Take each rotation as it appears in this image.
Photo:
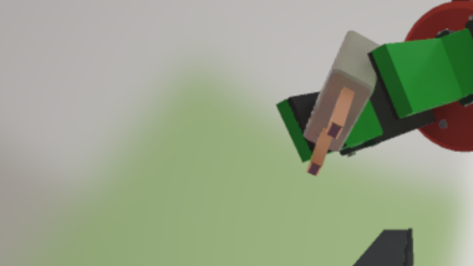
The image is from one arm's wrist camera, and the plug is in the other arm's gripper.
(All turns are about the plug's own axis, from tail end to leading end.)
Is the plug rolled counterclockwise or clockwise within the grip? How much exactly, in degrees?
counterclockwise, 27.4°
